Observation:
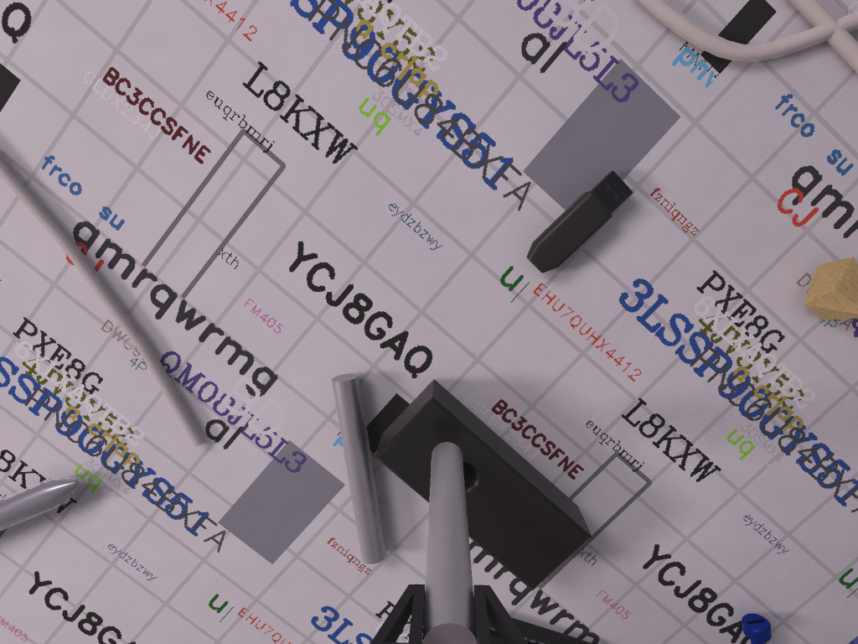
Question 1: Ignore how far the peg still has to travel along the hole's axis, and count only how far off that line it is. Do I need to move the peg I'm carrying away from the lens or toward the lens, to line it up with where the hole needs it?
I need to move it away from the lens.
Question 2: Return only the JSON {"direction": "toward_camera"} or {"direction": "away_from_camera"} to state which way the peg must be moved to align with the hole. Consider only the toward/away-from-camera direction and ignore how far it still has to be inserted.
{"direction": "away_from_camera"}
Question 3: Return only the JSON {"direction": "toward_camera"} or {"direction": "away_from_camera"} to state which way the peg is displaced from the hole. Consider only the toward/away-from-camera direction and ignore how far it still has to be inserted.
{"direction": "toward_camera"}
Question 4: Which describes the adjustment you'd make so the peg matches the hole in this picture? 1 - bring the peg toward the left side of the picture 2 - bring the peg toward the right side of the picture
2
